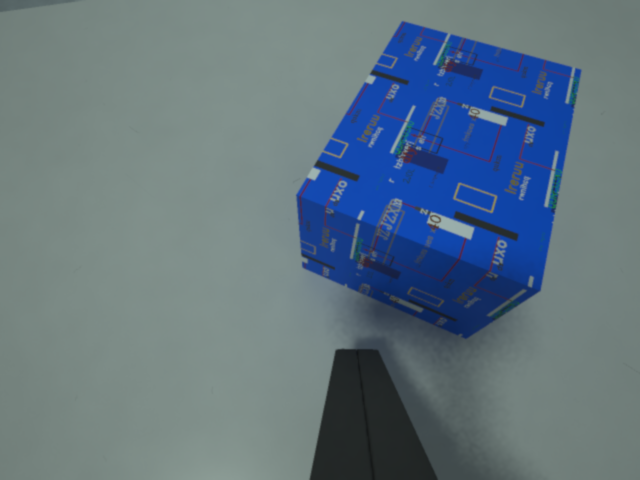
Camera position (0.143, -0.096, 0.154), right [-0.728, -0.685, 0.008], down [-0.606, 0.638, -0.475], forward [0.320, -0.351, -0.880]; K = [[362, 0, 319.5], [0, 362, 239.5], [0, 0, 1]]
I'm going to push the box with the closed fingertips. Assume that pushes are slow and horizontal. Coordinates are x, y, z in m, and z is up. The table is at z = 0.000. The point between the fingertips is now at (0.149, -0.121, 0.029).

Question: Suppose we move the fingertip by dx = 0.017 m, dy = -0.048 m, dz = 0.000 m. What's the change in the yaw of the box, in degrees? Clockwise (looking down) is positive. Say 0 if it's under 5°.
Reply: 0
